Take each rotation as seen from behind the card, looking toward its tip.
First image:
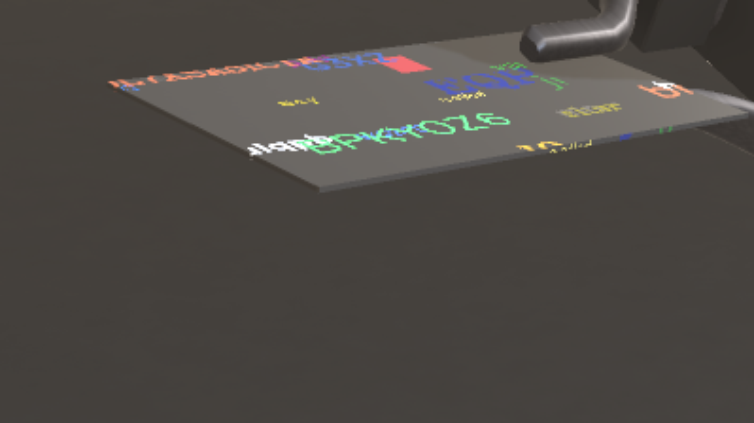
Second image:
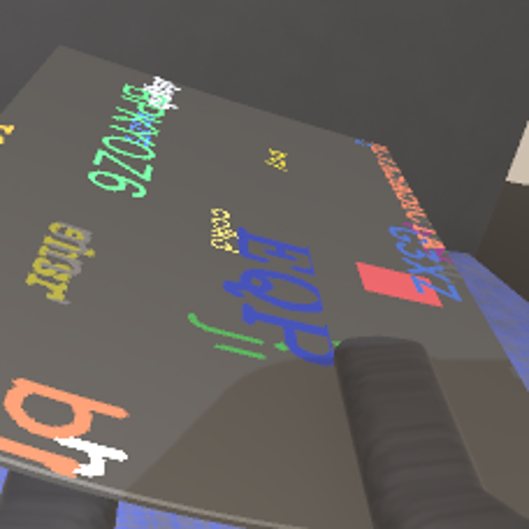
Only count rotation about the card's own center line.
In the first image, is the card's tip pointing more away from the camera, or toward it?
toward
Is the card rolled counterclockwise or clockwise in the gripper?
clockwise
